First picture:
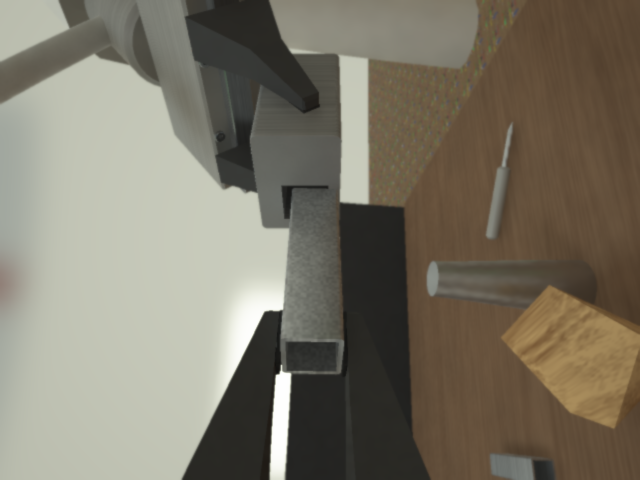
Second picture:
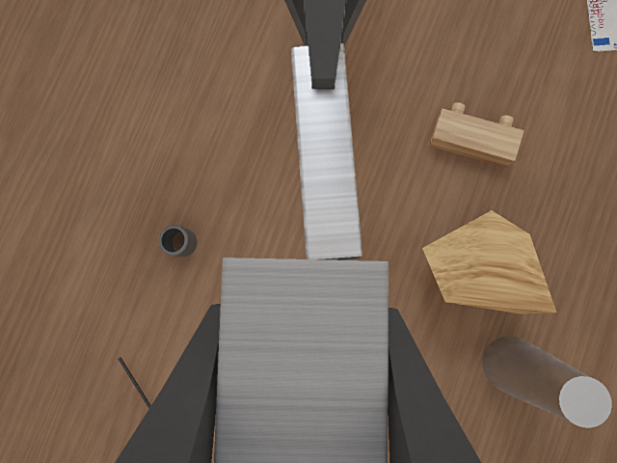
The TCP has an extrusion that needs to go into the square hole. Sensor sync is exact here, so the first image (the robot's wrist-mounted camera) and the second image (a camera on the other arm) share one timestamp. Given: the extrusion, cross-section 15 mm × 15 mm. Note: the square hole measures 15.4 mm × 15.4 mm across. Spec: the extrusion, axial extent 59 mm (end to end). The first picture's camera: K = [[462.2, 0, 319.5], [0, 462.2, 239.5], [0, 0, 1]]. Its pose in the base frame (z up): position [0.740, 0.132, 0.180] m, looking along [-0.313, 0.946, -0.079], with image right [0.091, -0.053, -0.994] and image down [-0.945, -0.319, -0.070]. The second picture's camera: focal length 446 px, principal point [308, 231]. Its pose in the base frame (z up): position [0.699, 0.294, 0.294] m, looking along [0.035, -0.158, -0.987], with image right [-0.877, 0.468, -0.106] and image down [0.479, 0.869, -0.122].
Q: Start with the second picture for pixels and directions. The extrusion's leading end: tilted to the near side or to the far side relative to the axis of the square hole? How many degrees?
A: 0°
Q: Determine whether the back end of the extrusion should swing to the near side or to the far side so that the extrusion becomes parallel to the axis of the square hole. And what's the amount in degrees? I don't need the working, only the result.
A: 0°
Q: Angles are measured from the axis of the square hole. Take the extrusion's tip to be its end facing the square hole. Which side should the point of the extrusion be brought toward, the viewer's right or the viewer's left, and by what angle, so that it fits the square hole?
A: The viewer's left, 6°
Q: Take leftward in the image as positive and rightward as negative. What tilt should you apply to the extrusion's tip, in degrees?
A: 6°
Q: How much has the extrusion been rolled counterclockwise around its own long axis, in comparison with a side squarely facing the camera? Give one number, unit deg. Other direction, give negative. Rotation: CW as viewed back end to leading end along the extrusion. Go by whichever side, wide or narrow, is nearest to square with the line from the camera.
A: 2
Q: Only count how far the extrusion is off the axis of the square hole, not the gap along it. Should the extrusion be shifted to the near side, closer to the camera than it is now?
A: Yes
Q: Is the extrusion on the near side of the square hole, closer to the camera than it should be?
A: No
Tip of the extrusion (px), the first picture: [314, 206]
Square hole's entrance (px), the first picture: [305, 202]
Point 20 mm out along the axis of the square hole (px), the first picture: [303, 247]
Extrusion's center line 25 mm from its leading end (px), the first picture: [313, 258]
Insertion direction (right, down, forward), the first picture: [0.02, -0.74, 0.67]
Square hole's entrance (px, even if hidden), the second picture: [331, 262]
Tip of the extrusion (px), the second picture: [333, 259]
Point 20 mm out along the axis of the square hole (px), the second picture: [332, 190]
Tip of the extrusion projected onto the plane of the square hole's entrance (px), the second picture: [333, 262]
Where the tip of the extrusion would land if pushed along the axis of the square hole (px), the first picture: [314, 204]
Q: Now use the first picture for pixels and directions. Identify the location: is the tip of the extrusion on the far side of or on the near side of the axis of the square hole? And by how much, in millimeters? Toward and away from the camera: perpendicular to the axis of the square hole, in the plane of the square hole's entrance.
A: Far side, 0.6 mm
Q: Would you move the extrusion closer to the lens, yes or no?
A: Yes
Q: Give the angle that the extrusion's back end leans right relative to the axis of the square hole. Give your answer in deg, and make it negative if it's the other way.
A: 0
